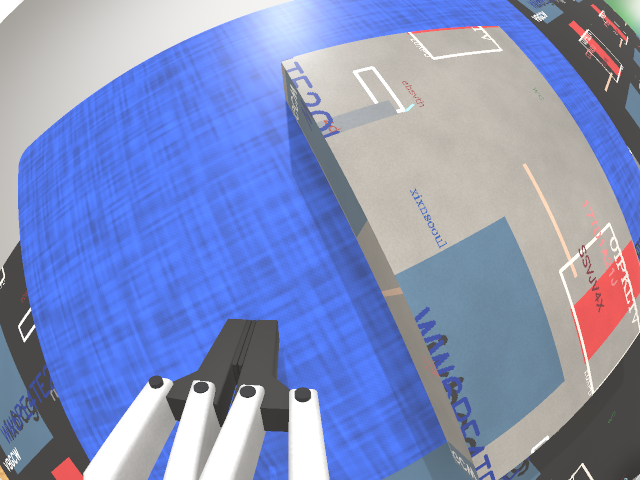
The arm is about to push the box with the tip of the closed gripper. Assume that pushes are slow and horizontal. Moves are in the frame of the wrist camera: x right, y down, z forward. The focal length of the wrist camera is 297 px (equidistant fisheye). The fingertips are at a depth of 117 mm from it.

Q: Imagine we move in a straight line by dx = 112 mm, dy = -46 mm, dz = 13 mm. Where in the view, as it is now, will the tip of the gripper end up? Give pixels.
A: (491, 223)

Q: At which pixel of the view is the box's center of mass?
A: (513, 207)

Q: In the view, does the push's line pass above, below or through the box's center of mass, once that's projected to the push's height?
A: Through it

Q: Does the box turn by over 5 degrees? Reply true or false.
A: false

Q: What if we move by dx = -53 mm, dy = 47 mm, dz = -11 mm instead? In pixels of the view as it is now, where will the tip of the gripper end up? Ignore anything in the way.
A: (148, 418)
